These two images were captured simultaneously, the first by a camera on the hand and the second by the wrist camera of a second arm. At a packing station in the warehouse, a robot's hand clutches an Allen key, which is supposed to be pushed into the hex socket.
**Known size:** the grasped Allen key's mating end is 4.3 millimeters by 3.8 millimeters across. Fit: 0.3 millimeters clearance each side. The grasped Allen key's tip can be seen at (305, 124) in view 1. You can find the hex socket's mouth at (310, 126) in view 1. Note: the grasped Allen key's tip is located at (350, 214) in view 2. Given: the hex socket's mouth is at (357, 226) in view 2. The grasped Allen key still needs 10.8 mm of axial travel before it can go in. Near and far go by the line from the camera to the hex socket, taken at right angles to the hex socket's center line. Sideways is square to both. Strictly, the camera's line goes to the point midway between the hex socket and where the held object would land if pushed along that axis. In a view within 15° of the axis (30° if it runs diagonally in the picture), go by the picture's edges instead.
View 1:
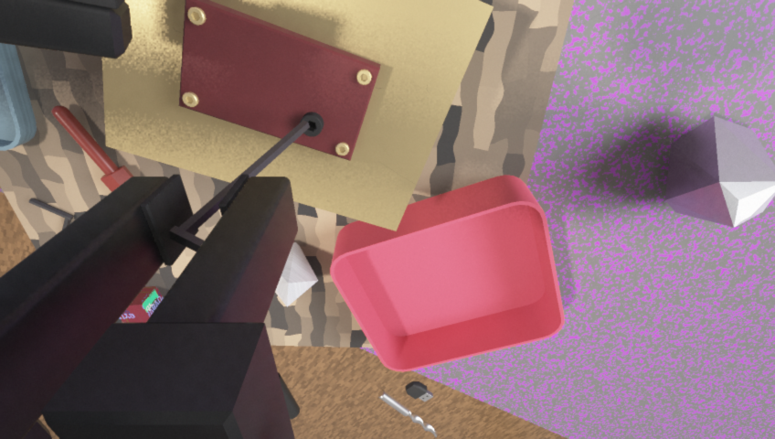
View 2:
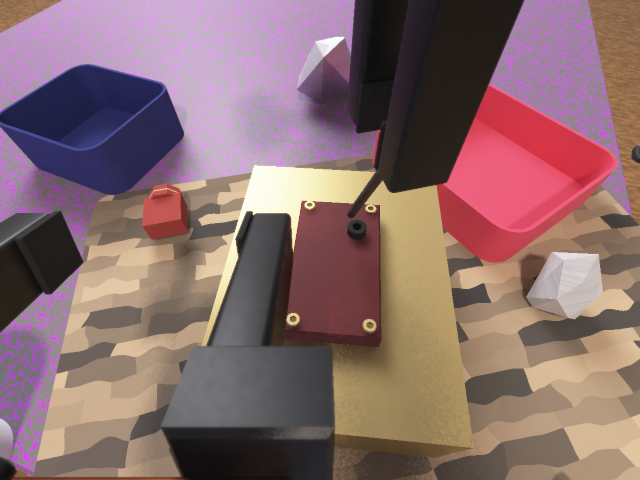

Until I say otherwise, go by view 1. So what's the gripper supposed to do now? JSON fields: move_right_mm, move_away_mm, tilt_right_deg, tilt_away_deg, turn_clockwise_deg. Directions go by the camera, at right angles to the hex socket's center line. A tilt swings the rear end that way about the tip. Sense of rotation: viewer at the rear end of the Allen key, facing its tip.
{"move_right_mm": 2.3, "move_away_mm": 3.7, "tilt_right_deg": 11, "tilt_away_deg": -18, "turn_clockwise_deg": -1}
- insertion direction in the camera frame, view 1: [0.00, -0.52, 0.85]
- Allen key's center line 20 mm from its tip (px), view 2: (363, 197)
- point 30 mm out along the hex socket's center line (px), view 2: (362, 186)
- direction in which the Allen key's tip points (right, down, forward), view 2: [-0.20, 0.30, 0.93]
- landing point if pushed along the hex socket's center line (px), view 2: (349, 227)
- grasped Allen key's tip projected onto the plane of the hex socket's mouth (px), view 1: (310, 116)
